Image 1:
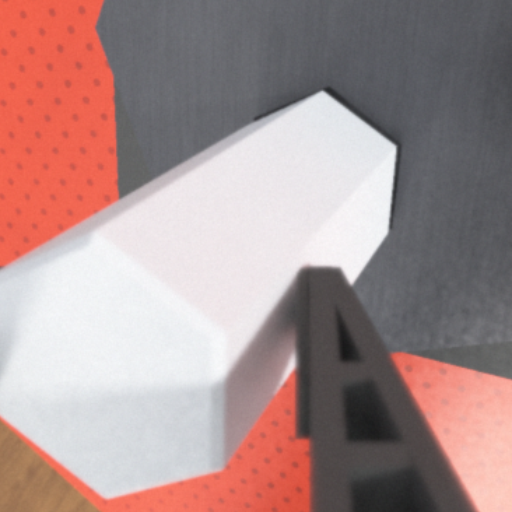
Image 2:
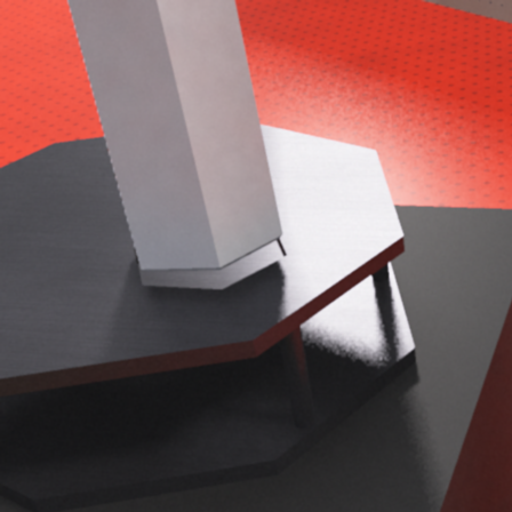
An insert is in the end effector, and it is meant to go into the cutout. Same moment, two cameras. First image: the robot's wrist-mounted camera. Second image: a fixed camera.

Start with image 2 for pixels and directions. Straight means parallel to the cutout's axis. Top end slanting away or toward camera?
away

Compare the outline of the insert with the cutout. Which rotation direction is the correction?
Clockwise

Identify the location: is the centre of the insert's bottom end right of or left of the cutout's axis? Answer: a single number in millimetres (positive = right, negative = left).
0.0

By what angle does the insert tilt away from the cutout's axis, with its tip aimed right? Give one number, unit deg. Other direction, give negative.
+2

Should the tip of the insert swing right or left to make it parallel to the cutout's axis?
left
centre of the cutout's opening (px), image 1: [322, 173]
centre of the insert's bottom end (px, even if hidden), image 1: [318, 177]
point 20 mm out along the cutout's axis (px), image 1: [288, 205]
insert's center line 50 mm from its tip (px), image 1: [226, 260]
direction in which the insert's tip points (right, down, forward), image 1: [0.32, -0.35, 0.88]
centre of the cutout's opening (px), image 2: [209, 251]
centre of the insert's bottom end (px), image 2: [207, 241]
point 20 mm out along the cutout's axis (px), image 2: [194, 174]
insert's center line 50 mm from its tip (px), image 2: [157, 31]
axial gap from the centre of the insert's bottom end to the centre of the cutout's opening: 2.8 mm
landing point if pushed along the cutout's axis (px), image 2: [209, 251]
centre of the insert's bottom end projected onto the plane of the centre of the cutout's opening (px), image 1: [322, 173]
